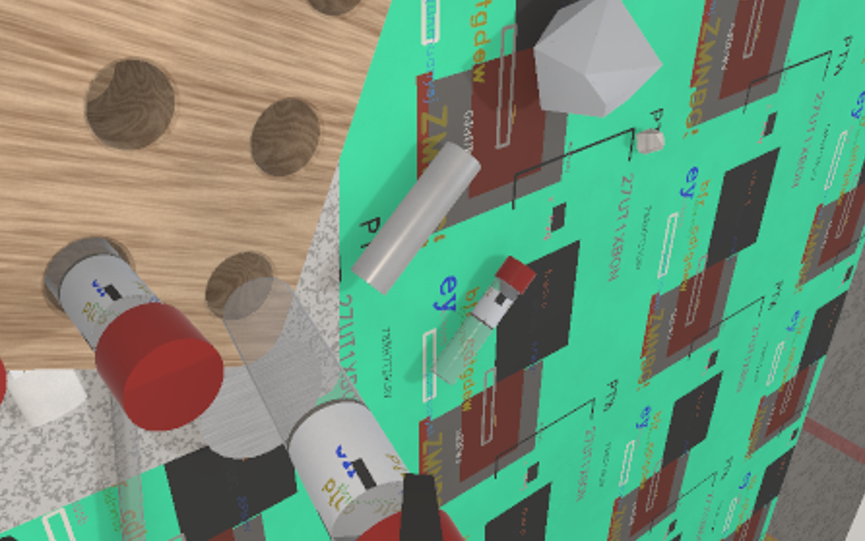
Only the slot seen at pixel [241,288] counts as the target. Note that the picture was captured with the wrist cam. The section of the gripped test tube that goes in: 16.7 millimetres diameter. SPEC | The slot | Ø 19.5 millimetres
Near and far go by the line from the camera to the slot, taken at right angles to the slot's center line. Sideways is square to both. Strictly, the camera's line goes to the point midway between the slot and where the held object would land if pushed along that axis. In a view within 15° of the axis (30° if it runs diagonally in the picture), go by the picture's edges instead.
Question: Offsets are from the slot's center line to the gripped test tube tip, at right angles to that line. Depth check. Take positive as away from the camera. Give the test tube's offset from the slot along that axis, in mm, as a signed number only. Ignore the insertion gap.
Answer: -16

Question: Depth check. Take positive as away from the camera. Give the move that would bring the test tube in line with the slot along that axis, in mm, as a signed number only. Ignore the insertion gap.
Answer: +16

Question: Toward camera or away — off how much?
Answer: 16 mm toward the camera.

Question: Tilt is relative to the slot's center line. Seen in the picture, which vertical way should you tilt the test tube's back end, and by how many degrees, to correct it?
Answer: Up, 11°

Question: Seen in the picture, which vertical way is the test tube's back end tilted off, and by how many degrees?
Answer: Down, 11°

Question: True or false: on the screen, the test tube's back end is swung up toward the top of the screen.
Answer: False

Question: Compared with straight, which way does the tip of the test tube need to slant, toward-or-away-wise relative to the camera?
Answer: Toward the camera

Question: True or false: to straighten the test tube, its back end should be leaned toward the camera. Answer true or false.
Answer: false

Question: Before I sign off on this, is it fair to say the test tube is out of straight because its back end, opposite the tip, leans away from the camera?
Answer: No
